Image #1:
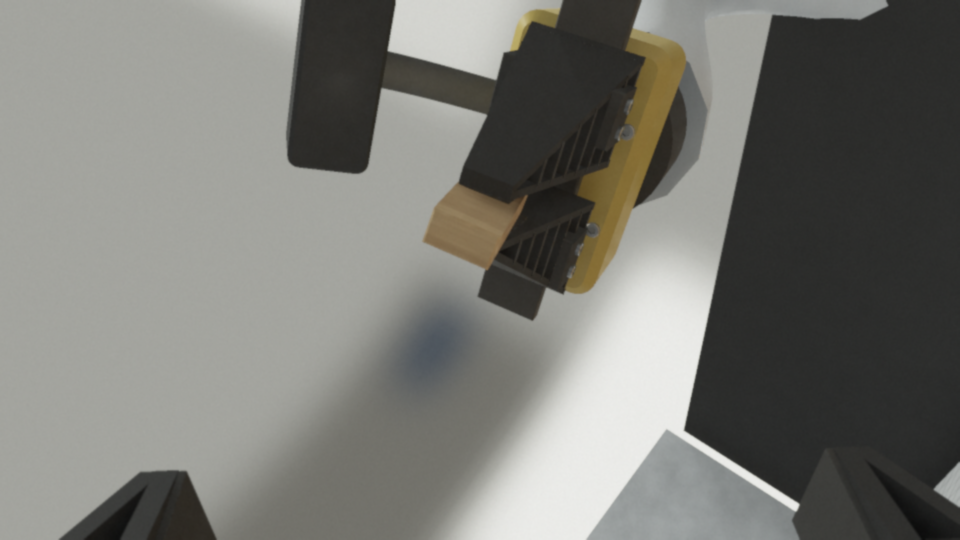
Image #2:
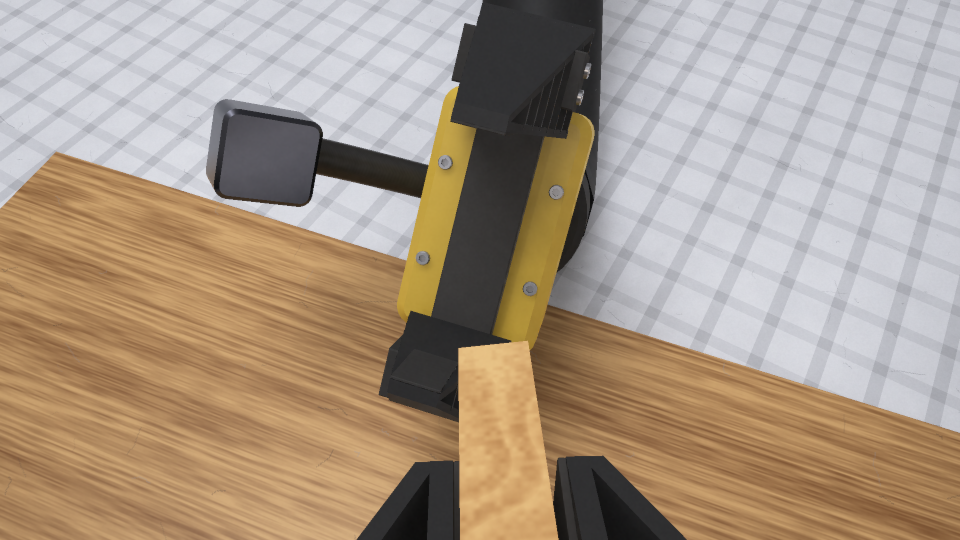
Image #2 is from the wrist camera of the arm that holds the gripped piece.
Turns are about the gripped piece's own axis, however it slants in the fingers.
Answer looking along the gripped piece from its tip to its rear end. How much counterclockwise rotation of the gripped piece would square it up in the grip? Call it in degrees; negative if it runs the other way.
5
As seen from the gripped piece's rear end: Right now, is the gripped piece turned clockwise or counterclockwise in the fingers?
Counterclockwise
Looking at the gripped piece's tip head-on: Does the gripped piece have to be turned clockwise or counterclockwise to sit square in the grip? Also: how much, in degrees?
Counterclockwise, 5°
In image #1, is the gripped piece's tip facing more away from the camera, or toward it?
Toward
